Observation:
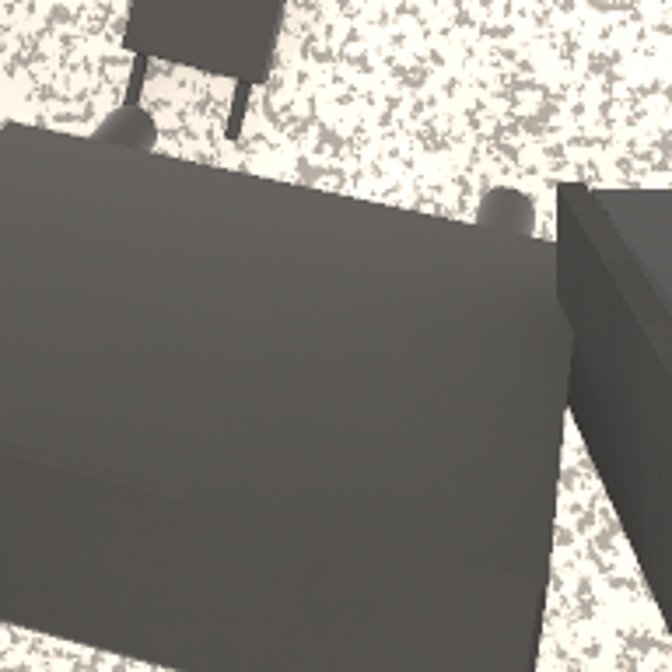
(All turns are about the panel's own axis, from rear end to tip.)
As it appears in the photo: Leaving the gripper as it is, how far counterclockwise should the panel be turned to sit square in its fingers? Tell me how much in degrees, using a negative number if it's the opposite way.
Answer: 9
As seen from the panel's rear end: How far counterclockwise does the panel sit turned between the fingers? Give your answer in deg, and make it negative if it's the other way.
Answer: -9
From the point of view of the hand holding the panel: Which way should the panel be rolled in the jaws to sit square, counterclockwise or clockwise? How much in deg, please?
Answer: counterclockwise, 9 deg
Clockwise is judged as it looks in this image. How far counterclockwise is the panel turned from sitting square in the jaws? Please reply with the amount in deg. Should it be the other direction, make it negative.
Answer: -9
